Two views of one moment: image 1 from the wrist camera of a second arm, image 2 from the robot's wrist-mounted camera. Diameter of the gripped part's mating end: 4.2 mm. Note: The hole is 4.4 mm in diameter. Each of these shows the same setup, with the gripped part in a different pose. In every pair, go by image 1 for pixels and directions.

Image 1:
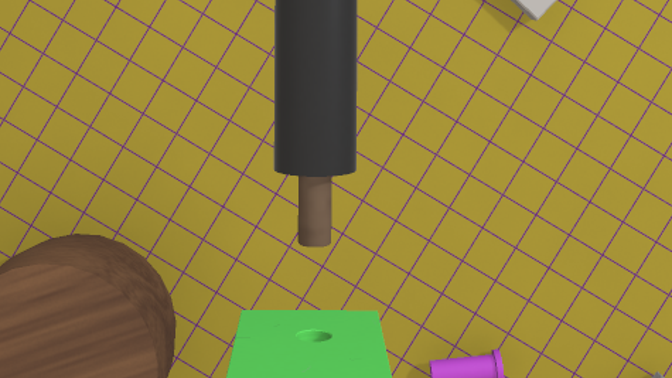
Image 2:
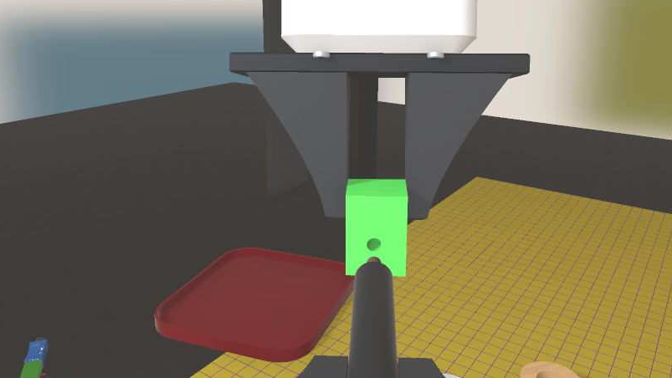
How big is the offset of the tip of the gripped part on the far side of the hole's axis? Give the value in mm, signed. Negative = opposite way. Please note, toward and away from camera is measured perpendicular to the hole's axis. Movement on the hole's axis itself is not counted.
0.0
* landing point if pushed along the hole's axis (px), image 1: x=314, y=335
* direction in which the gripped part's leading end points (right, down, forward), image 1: [-0.01, 1.00, 0.03]
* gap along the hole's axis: 11.7 mm

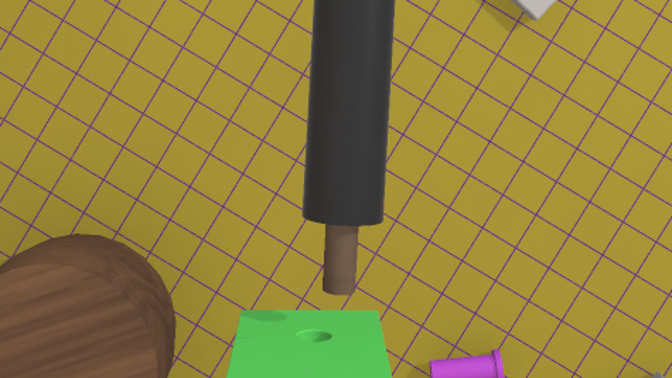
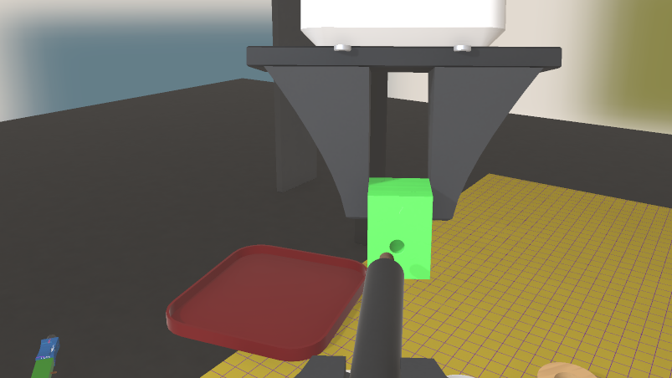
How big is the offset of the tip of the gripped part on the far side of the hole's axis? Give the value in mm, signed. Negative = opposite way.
1.2
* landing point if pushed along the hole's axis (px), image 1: x=338, y=332
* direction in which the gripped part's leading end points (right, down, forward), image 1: [-0.05, 1.00, 0.00]
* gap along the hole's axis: 5.3 mm

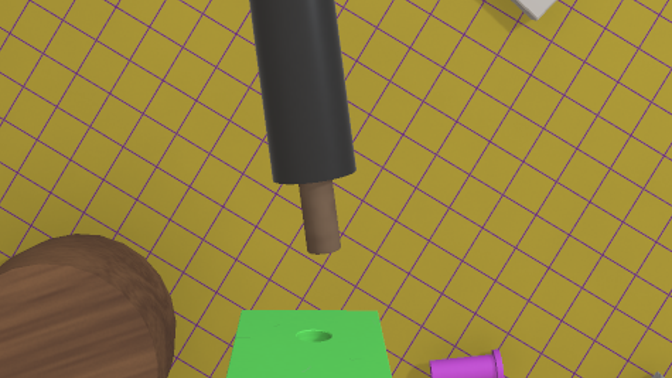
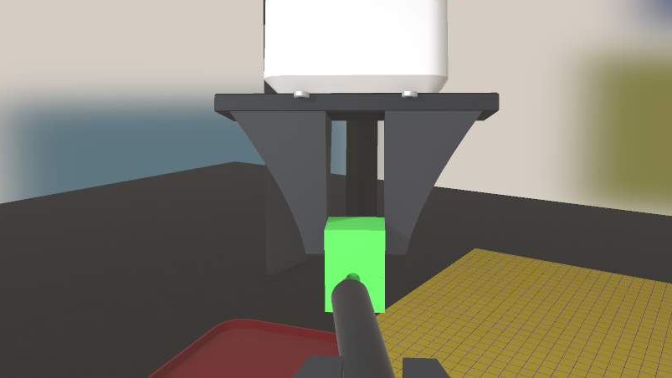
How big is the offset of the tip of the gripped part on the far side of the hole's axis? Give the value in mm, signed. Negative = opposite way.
-3.0
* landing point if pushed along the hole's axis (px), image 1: x=323, y=343
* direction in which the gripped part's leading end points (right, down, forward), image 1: [0.13, 0.99, 0.03]
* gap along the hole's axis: 11.6 mm

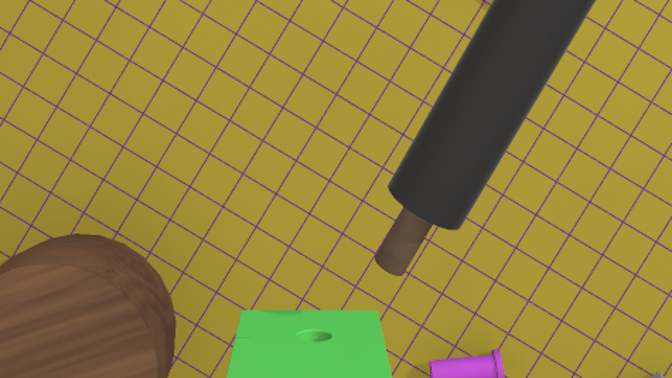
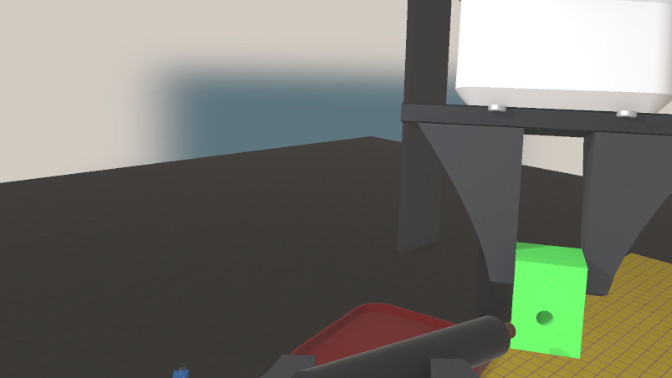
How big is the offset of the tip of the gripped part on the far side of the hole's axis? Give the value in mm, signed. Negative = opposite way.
1.0
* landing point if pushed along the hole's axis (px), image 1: x=388, y=334
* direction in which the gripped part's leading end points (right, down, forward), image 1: [-0.46, 0.86, 0.21]
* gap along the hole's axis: 8.7 mm
